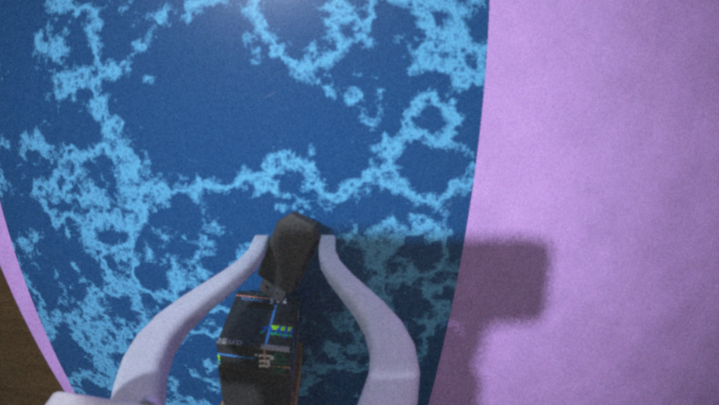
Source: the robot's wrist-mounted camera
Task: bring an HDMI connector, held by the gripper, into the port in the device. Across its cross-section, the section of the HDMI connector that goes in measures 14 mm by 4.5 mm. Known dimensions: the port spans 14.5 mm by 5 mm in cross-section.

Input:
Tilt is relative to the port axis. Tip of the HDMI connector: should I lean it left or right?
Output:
Right.
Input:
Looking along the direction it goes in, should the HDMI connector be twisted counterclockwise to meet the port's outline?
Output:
Yes.
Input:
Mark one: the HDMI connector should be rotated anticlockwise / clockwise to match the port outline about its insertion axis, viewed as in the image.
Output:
anticlockwise
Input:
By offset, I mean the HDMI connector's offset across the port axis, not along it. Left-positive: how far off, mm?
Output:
-5.2 mm
